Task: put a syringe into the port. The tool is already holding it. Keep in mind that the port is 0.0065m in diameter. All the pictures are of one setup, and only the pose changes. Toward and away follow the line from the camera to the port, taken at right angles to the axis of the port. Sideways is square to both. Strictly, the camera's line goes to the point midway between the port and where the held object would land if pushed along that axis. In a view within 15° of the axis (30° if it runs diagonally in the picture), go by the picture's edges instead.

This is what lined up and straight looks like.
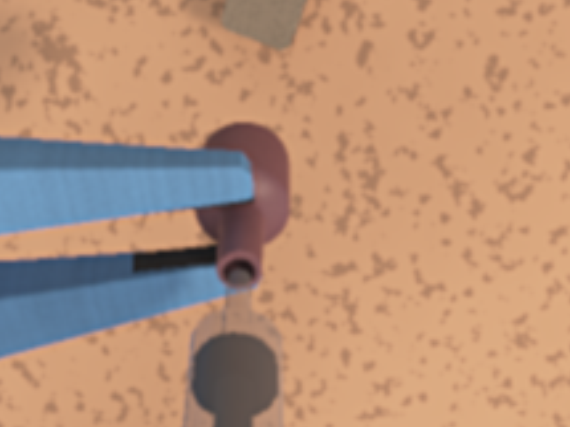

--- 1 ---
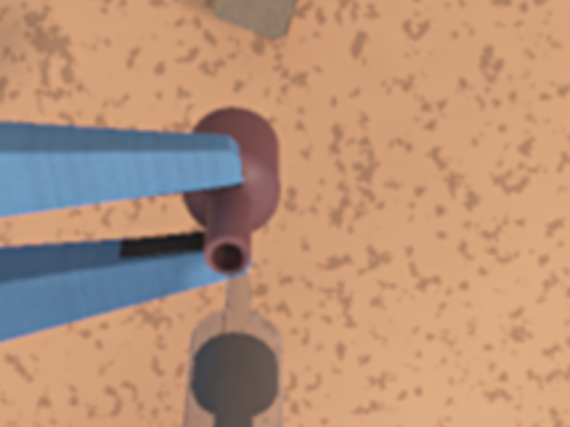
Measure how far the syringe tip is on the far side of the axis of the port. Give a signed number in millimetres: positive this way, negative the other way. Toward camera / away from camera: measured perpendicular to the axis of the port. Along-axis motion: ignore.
3
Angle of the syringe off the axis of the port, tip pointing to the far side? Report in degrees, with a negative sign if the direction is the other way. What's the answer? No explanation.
0.0
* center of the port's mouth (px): [227, 257]
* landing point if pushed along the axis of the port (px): [239, 272]

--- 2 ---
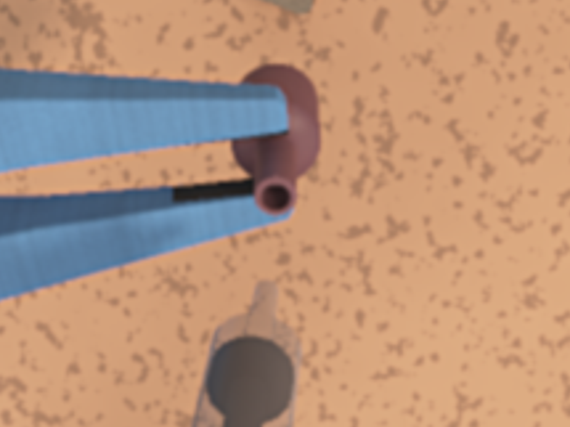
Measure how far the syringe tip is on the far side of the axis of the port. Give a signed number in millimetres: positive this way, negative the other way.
5
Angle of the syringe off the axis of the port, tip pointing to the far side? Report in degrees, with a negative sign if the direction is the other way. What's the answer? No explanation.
2.7
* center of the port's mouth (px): [275, 197]
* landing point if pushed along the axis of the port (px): [267, 219]

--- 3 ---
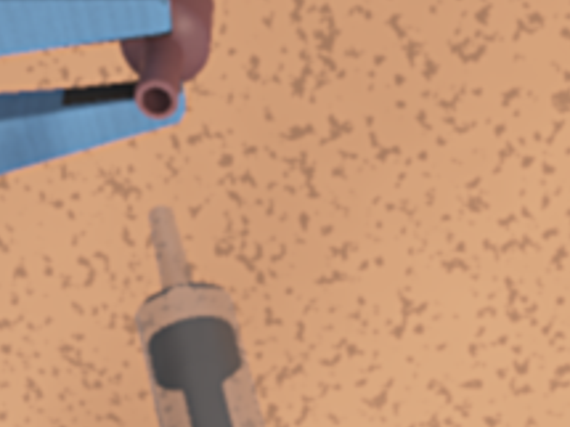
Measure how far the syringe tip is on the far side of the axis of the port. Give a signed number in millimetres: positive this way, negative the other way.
-6
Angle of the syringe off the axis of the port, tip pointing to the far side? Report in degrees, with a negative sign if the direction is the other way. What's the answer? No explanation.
-15.0
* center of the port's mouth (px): [156, 100]
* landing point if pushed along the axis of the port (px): [177, 77]

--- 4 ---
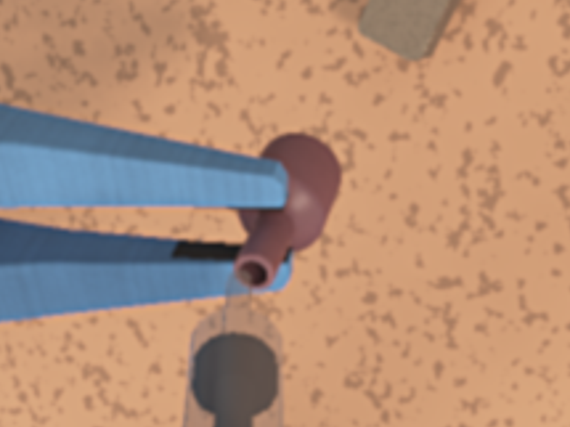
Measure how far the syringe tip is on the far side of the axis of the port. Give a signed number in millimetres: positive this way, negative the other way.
-8
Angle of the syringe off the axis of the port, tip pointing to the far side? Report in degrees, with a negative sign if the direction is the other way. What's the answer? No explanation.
6.2
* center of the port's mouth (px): [253, 273]
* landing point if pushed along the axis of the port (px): [258, 239]

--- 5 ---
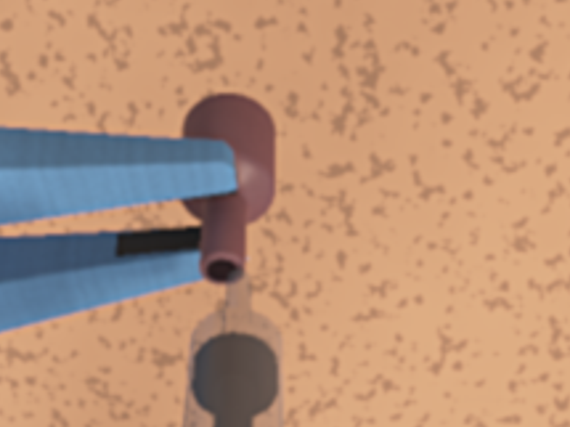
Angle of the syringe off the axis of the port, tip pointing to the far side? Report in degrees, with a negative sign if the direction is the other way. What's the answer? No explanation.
10.6
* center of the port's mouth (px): [222, 270]
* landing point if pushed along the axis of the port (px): [239, 271]

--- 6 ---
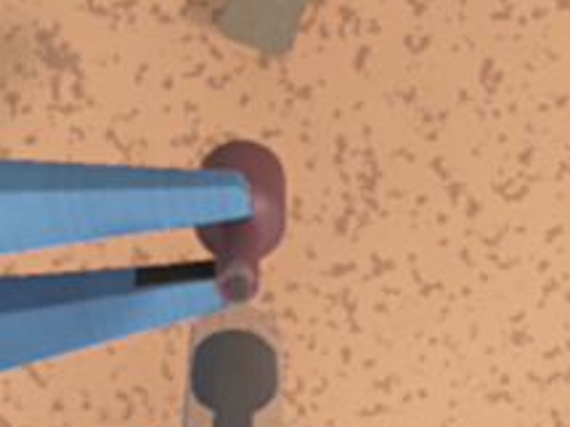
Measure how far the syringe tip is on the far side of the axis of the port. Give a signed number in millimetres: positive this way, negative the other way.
-10
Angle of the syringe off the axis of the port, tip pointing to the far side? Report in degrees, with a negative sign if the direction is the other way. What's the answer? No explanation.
-2.1
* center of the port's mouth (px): [237, 287]
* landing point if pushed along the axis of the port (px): [239, 248]

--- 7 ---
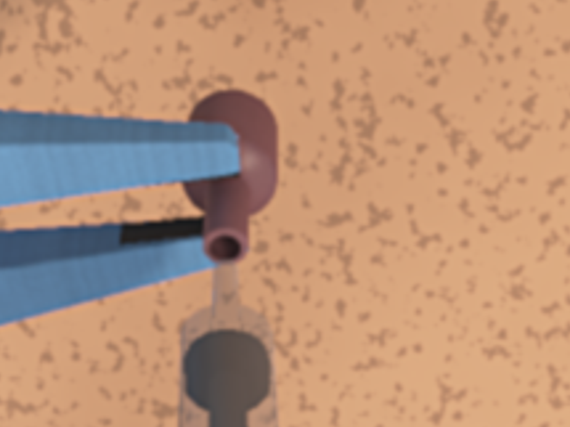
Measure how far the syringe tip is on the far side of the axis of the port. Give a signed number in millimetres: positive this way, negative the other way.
0
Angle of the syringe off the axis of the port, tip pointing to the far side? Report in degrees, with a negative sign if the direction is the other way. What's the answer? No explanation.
1.2
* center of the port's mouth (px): [225, 248]
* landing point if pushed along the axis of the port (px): [226, 248]
